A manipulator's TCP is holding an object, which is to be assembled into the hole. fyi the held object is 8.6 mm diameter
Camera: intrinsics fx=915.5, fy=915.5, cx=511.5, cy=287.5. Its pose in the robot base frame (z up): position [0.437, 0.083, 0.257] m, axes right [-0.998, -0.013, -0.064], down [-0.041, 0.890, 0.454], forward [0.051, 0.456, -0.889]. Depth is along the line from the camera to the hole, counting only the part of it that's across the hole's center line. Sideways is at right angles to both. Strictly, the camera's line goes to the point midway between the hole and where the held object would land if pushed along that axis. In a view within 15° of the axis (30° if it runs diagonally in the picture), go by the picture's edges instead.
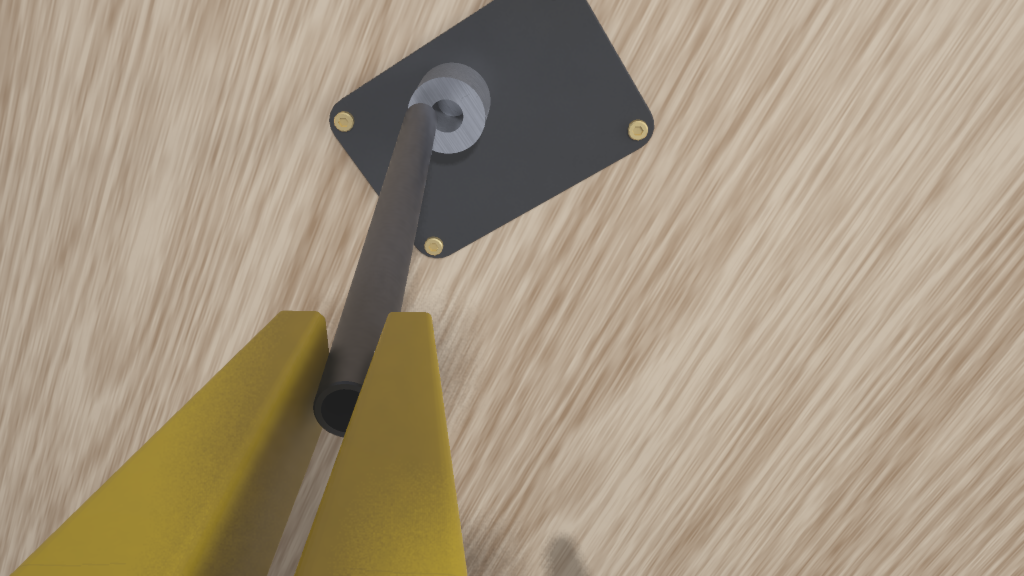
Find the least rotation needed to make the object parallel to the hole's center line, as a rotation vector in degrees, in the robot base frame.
[-1, 5, 0]

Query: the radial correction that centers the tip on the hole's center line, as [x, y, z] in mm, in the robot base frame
[-5.5, 1.4, 0.0]

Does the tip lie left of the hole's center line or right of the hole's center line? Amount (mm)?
5.6 mm left

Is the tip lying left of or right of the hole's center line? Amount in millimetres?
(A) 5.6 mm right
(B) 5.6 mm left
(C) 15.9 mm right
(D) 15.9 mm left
B

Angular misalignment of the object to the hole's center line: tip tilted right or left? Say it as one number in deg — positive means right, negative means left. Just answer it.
-4

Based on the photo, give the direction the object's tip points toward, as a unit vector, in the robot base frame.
[0.08, 0.02, -1.00]

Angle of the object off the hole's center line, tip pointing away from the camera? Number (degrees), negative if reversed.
3

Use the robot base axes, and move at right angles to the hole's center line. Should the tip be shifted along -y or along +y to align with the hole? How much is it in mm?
1.4 mm +y

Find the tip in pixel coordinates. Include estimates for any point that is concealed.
(421, 119)

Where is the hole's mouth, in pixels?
(446, 116)

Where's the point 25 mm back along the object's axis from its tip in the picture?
(413, 148)

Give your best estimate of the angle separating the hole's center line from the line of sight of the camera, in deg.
18

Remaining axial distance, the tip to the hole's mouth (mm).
8.5 mm

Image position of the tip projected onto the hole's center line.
(442, 125)

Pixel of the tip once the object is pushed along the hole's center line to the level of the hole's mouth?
(425, 110)
